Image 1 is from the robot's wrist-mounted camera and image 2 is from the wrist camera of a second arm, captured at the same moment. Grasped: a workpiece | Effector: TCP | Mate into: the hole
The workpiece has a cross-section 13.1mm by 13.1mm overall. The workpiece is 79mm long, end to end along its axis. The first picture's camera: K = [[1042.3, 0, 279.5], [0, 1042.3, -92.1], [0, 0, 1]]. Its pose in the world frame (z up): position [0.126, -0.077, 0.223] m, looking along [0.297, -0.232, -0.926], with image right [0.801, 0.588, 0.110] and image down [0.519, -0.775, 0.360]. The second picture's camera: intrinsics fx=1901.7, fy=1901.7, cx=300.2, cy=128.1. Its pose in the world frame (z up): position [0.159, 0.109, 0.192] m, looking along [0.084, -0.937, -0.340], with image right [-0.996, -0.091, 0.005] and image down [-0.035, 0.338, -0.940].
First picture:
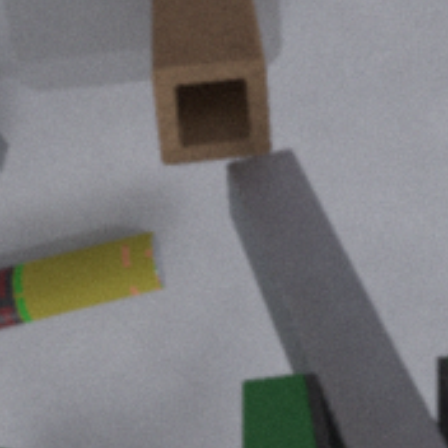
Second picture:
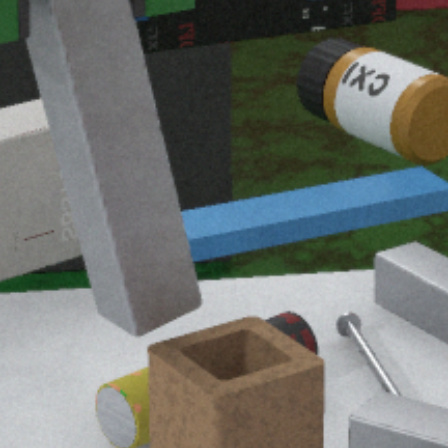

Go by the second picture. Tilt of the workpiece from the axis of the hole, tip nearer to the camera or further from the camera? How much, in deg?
2.6 deg further

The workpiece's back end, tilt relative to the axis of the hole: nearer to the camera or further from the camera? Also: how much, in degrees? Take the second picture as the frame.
2.6 deg nearer

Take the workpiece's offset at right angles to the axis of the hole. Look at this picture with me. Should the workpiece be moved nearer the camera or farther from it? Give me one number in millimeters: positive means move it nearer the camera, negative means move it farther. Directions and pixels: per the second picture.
+7.3 mm

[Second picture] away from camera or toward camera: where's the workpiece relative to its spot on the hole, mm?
away from camera, 7.3 mm

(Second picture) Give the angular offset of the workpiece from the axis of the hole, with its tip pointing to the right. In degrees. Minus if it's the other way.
+11.3

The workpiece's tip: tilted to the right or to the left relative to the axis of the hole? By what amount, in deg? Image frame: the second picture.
11.3 deg right
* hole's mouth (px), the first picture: (212, 112)
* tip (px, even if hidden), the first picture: (260, 181)
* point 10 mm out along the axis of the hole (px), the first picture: (215, 143)
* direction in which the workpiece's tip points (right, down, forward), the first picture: [-0.30, -0.39, 0.87]
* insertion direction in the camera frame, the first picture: [-0.11, -0.36, 0.93]
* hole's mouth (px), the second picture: (235, 354)
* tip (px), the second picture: (150, 310)
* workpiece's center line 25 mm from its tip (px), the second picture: (115, 171)
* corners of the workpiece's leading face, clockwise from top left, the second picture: (101, 314), (163, 285), (201, 306), (137, 338)
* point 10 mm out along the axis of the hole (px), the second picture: (234, 296)
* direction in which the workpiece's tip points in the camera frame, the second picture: [0.19, 0.90, 0.39]
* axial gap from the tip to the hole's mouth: 4.4 mm
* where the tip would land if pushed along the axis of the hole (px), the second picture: (151, 335)
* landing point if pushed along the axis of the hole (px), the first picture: (258, 167)
